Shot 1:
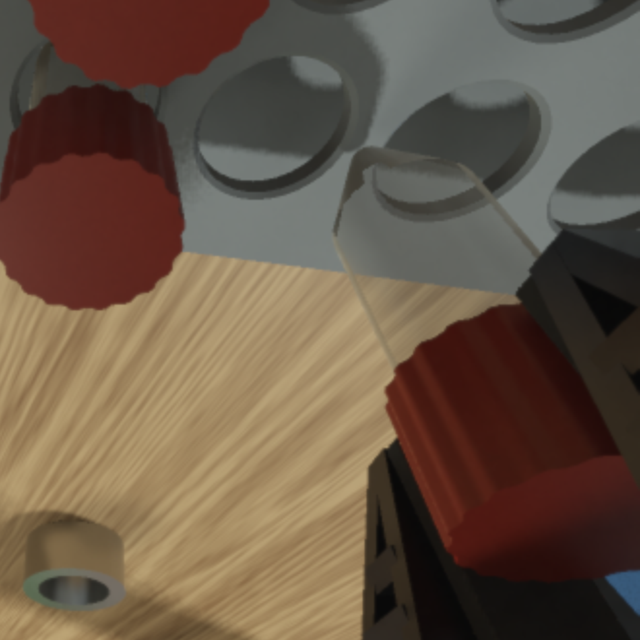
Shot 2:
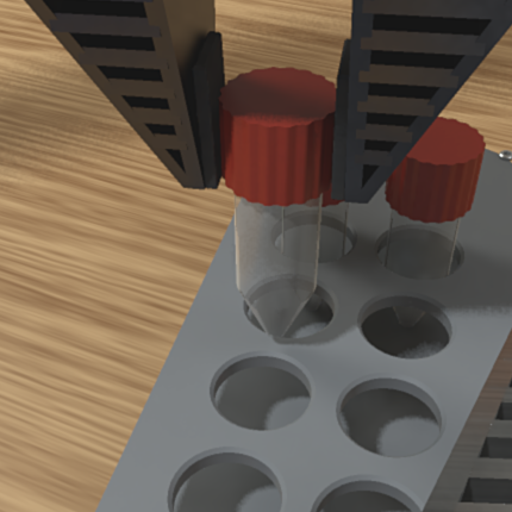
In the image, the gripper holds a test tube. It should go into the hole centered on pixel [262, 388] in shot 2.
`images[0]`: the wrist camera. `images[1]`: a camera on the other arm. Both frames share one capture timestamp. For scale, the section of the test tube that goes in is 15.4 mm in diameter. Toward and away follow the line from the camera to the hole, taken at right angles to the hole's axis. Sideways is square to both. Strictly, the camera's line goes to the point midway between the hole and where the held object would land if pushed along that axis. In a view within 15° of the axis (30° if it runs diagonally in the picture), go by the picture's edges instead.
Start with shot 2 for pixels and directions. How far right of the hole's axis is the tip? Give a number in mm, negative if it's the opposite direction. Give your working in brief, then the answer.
Tip at [275, 331], hole at [262, 388]
Gap along the axis ≈ 3.0 mm
Pushed straight in, it lands at [275, 342]
Its miss has a component of 13.1 px right
Scale that way ≈ 4.94 px/mm
Offset = 13.1 / 4.94 = 2.7 mm
Answer: +2.7
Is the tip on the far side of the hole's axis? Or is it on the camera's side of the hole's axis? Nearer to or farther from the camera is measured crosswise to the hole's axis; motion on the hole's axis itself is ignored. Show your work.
Shot 2: tip at [275, 331], hole at [262, 388]
Shot 1: tip at [366, 159], hole at [457, 157]
Let g be the gap along the axis, d the offset away from shot 2's camera, and s the offset to the right in shot 2
s ≈ 2.6 mm
In shot 2 it looks 11.7 mm out along the axis: 0.66 g + 0.75 d - 0.01 s = 11.7
In shot 1 it looks -6.3 mm out along the axis: 0.64 g - 0.52 d - 0.56 s = -6.3
Solving: g = 3.0 mm, d = 13.0 mm
Answer: far side
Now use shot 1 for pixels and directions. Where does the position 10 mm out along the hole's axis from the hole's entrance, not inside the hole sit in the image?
[490, 198]
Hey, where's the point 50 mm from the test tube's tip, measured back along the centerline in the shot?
[576, 491]
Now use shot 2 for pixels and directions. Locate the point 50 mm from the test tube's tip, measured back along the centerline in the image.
[279, 111]
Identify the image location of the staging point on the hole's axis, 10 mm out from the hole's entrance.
[262, 353]
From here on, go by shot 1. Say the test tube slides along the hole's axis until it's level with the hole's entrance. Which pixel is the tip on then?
[359, 148]
